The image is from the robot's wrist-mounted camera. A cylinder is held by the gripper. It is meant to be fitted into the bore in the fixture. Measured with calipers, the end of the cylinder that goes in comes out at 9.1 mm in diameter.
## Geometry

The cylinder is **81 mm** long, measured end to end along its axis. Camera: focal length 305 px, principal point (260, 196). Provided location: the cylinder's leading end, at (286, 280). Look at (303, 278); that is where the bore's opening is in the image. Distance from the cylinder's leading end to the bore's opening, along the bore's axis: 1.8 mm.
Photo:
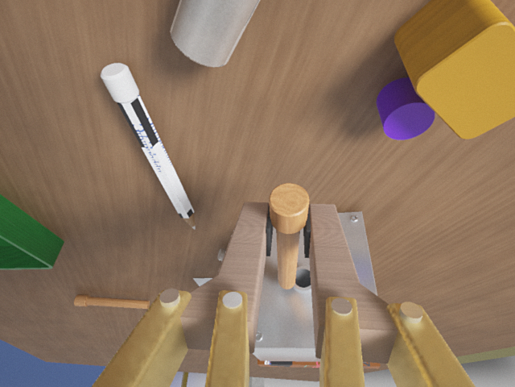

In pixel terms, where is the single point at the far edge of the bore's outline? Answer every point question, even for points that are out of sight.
(301, 268)
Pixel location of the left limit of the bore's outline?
(293, 279)
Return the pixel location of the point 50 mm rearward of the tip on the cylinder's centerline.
(287, 240)
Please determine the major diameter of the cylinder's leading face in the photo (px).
17 px
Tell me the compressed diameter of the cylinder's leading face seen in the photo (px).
16 px
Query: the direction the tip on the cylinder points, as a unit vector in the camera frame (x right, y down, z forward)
[0.06, 0.55, 0.83]
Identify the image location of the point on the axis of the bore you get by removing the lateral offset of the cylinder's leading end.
(303, 276)
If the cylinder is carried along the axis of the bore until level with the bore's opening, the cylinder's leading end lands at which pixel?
(287, 282)
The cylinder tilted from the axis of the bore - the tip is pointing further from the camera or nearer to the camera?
Further
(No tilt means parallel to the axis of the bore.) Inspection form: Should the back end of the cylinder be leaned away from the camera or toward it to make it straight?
The back end should be leaned 3.3° away from the camera.
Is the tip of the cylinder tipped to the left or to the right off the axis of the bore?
Left
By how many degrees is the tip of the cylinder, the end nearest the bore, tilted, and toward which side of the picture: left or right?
5.6° to the left
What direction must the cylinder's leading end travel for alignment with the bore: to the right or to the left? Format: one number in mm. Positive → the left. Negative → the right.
-9
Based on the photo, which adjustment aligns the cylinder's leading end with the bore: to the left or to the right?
Right
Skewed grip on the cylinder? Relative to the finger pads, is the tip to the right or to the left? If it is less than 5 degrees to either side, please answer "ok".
ok
